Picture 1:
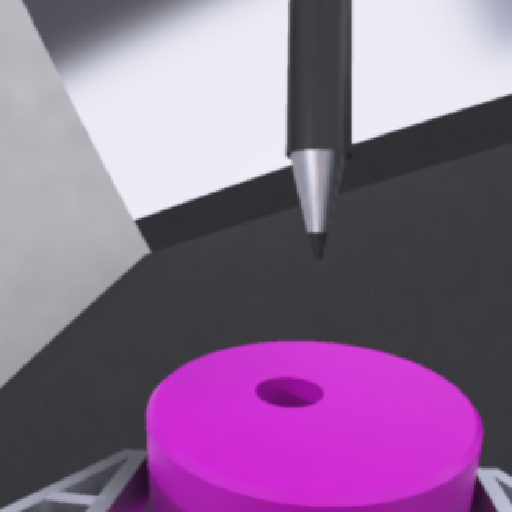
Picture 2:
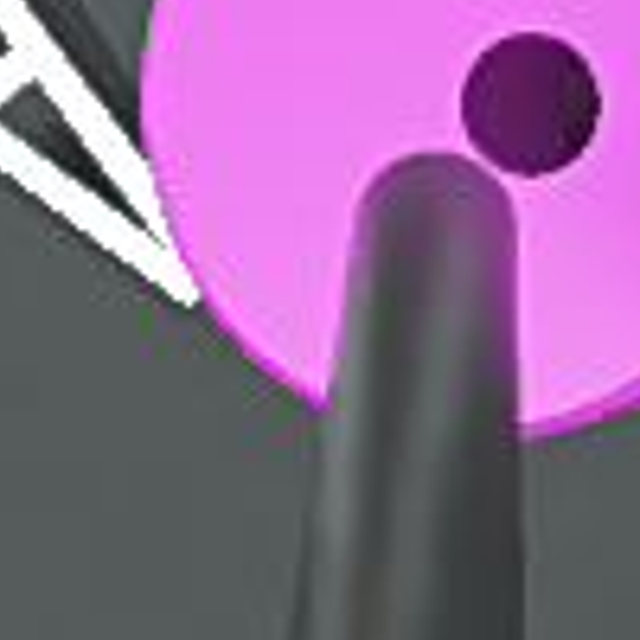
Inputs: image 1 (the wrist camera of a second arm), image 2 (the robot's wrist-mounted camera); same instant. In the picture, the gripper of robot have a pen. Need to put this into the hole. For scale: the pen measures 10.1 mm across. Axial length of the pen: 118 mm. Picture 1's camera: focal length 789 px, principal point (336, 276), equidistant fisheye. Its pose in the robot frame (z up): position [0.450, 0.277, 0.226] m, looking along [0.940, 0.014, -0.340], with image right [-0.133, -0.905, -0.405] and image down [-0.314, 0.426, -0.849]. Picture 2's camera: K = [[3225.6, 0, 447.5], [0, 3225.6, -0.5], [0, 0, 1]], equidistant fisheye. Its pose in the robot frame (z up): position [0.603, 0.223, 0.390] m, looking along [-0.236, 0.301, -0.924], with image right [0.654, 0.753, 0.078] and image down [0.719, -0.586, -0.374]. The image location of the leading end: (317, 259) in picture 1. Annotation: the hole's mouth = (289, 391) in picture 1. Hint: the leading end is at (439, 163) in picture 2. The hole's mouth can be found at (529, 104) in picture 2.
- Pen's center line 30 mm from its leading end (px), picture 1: (319, 64)
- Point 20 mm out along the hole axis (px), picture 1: (296, 266)
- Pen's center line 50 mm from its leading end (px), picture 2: (422, 418)
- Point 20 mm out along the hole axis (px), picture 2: (450, 98)
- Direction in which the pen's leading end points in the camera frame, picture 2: [0.02, -0.21, 0.98]
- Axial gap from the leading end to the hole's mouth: 20.3 mm
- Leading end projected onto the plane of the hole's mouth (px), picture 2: (521, 164)
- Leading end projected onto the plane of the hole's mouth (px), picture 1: (309, 384)
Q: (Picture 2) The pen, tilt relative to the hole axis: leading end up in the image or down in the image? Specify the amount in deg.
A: Up, 14.5°
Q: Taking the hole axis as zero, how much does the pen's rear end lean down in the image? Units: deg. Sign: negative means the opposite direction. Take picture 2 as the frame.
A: 14.5
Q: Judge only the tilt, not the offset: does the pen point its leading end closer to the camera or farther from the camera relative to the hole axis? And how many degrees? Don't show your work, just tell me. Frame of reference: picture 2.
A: Farther, 16.5°
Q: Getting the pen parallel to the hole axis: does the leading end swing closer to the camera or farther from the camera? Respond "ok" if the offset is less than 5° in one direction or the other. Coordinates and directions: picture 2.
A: Closer
